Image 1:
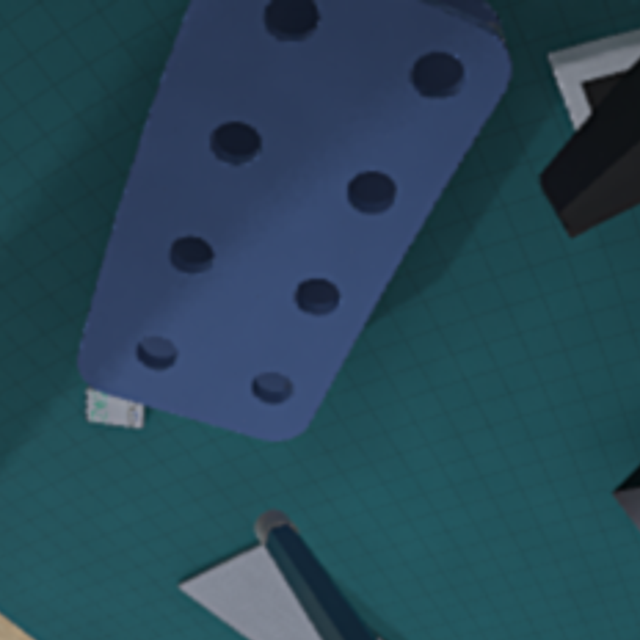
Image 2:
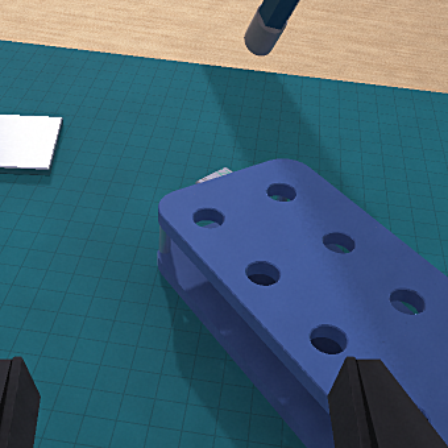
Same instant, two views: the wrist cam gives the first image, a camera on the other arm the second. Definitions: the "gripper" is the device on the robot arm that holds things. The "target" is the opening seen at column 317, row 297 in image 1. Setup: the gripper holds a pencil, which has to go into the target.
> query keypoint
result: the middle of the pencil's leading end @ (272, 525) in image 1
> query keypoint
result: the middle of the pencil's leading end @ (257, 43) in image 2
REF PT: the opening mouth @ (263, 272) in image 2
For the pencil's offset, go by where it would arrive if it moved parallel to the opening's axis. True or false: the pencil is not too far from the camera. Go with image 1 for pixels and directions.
False
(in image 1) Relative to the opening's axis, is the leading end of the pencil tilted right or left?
left
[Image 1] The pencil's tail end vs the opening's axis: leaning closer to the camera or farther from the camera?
closer
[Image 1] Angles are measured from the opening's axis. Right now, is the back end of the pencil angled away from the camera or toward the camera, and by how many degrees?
Toward the camera, 32 degrees
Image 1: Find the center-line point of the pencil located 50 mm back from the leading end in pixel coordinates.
(327, 607)
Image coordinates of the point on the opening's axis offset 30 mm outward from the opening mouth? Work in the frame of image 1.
(307, 365)
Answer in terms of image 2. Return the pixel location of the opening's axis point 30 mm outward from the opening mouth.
(279, 198)
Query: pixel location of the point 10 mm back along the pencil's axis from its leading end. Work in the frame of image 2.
(272, 17)
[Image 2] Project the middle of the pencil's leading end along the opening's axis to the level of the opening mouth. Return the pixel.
(229, 243)
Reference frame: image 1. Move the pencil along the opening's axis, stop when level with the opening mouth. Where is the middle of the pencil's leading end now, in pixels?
(297, 349)
